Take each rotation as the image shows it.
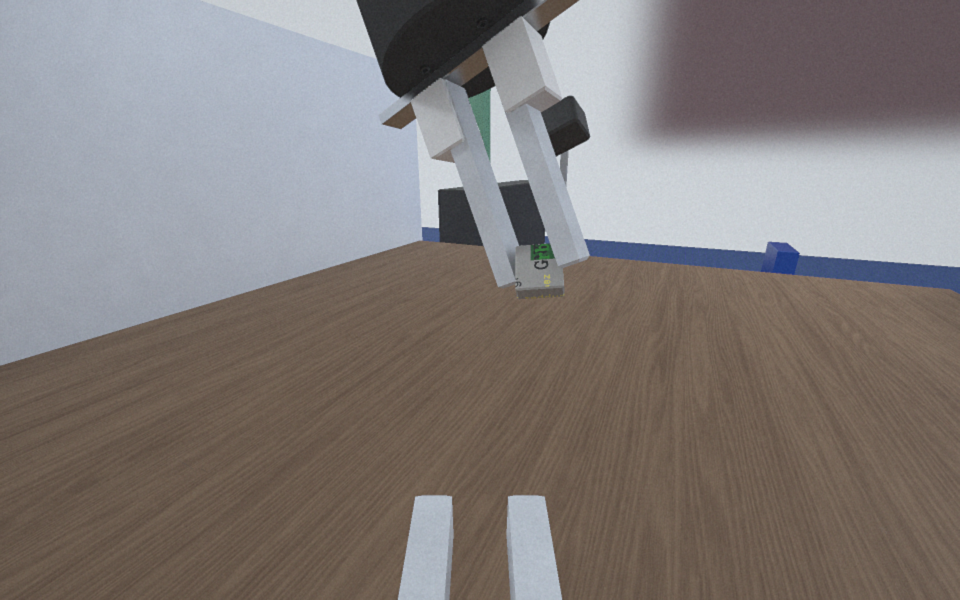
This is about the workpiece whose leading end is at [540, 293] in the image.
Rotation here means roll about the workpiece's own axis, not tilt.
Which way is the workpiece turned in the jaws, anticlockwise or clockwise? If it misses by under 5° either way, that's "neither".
Clockwise

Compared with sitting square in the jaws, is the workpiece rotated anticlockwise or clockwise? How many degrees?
Clockwise, 26°
